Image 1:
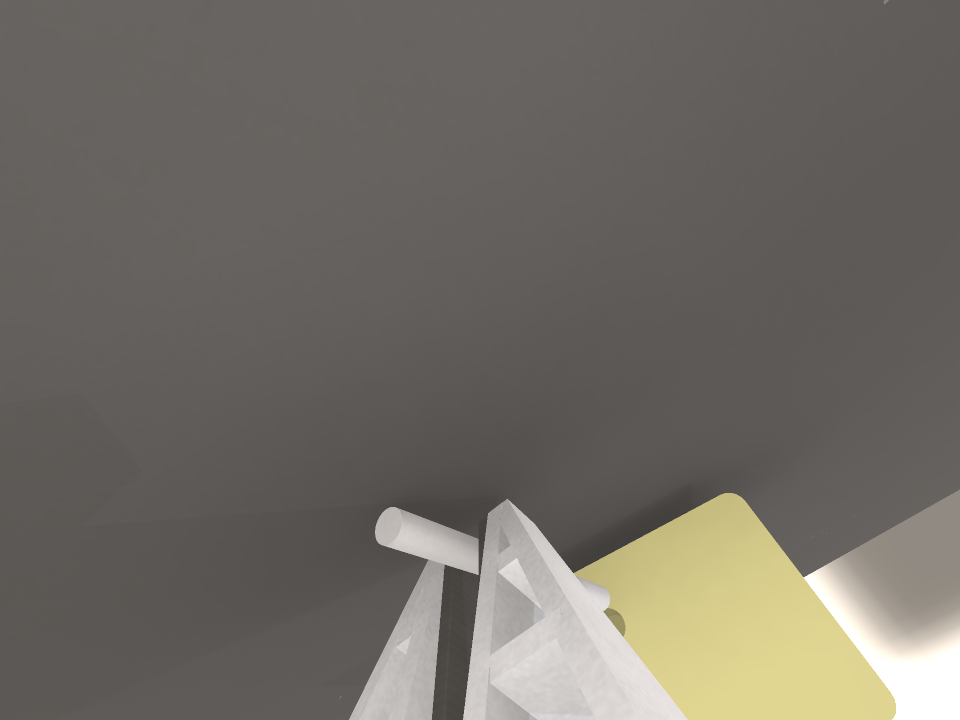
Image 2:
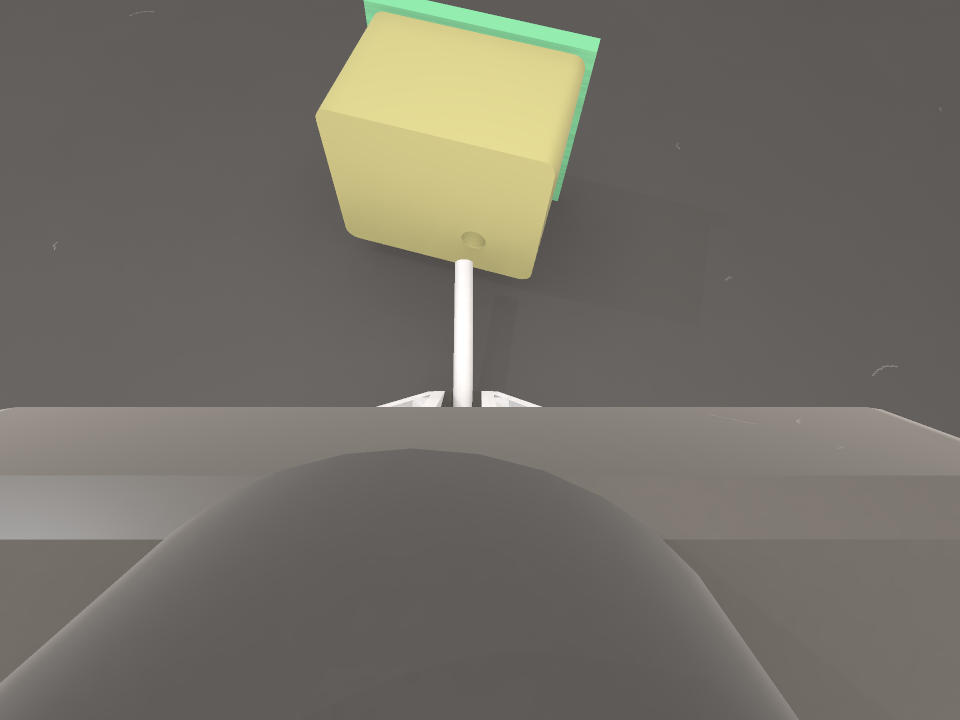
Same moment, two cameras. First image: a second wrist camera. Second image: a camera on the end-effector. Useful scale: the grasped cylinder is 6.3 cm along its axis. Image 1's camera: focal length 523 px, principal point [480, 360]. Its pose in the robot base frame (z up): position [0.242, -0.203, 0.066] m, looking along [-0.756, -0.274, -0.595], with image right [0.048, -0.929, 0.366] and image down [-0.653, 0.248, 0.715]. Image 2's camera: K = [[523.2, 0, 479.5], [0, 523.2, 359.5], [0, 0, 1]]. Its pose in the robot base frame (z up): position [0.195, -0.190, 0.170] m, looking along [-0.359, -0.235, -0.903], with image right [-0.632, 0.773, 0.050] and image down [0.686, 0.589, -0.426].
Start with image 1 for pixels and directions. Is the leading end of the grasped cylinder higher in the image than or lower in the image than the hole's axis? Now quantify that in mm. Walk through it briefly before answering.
Tip at [598, 598], hole at [608, 625]
Gap along the axis ≈ 5.2 mm
Pushed straight in, it lands at [602, 601]
Its miss has a component of 24.7 px up in the image
Scale that way ≈ 5.0 px/mm
Offset = 24.7 / 5.0 = 4.9 mm
Answer: 4.9 mm higher

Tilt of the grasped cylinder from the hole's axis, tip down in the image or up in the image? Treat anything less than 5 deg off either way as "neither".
neither

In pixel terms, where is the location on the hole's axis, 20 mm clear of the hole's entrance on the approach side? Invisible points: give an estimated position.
[594, 616]

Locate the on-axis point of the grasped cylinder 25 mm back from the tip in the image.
[536, 577]

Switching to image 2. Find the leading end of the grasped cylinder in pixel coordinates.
[464, 263]

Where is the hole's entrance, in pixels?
[473, 240]

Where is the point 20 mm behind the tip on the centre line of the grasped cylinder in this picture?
[463, 328]

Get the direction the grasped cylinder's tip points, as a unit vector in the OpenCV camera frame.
[0.00, -0.96, 0.27]

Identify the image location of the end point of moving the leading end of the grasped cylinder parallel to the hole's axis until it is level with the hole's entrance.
[469, 249]

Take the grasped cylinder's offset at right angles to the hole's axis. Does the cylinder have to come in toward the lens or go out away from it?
in

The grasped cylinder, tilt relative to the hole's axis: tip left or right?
left

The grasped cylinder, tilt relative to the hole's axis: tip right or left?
left
